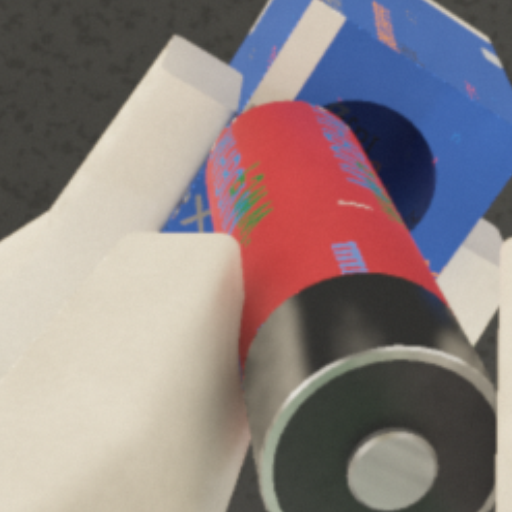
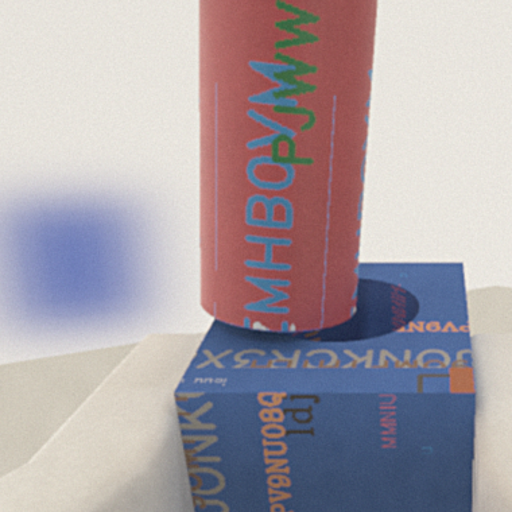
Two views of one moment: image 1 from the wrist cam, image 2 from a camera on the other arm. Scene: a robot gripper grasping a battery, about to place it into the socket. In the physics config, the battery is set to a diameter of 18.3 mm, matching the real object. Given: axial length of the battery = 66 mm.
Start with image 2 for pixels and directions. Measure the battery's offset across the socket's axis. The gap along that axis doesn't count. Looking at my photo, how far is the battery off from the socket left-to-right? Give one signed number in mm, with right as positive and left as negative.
-7.7 mm

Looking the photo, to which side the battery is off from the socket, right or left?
Left

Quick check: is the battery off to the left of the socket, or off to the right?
It's off to the left.

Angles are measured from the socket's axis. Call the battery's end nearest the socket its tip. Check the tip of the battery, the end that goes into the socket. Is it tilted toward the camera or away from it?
Toward the camera

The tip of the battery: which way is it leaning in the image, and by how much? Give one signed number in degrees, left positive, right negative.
7°

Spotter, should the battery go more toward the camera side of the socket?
No
